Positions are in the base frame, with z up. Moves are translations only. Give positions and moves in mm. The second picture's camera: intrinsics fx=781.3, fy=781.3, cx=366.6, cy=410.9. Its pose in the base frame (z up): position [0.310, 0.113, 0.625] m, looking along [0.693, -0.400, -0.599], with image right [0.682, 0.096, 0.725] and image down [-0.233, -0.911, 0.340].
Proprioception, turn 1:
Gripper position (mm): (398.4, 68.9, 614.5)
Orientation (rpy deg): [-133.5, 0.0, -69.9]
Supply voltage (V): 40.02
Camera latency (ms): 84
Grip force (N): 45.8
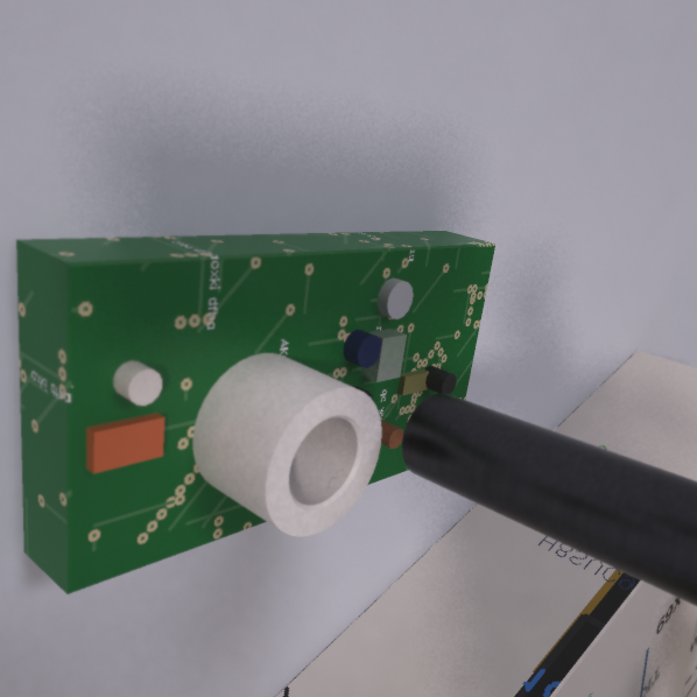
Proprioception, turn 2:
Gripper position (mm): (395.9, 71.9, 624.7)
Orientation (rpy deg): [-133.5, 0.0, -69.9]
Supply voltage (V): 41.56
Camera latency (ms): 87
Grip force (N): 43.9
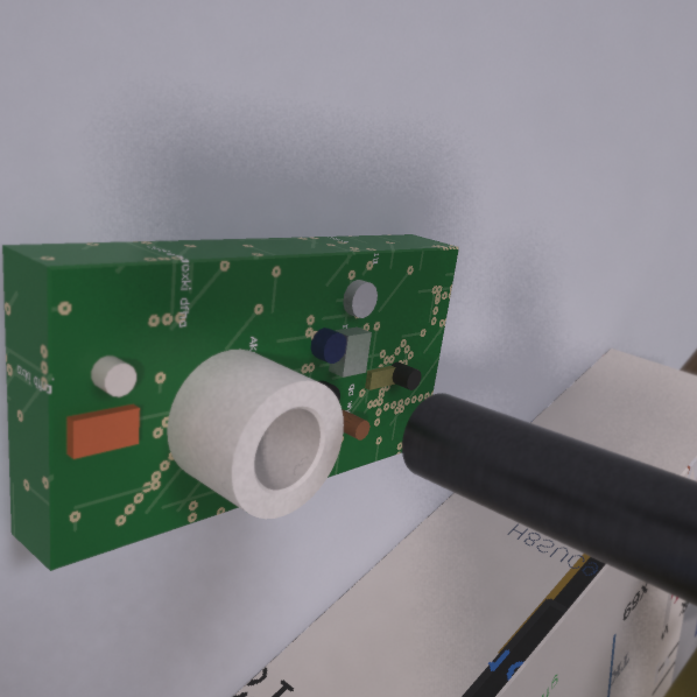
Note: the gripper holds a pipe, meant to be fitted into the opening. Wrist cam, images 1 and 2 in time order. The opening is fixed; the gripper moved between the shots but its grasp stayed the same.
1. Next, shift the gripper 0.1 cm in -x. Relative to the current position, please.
(-1.0, 0.0, 0.0)
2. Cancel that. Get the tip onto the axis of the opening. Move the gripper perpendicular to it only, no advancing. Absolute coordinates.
(381.2, 67.2, 624.7)
